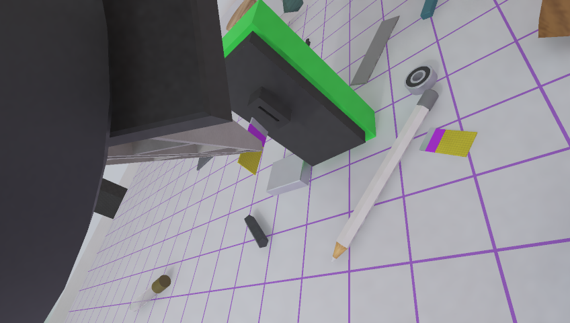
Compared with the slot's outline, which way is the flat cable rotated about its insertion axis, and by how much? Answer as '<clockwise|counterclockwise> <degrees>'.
clockwise 16
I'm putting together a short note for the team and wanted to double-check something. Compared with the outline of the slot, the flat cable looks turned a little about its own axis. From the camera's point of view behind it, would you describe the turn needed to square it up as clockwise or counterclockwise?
Counterclockwise
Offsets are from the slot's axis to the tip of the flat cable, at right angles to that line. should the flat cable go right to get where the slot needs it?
yes
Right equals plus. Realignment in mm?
3.7 mm
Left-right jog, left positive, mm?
-3.7 mm
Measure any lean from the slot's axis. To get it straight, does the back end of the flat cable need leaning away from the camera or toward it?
Toward the camera
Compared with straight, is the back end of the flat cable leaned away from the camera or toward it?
Away from the camera
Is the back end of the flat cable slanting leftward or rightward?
It slants leftward.
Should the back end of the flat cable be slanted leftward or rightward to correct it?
It should be slanted rightward.
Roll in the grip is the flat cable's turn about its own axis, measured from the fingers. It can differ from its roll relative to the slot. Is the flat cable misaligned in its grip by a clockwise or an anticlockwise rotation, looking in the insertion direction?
Anticlockwise
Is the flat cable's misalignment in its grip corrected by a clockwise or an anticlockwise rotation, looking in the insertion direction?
Clockwise
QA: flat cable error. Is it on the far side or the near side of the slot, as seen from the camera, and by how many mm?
Near side, 2.4 mm
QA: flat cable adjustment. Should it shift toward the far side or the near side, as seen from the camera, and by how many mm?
Far side, 2.4 mm
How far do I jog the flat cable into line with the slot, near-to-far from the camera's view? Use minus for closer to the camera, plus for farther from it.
+2.4 mm
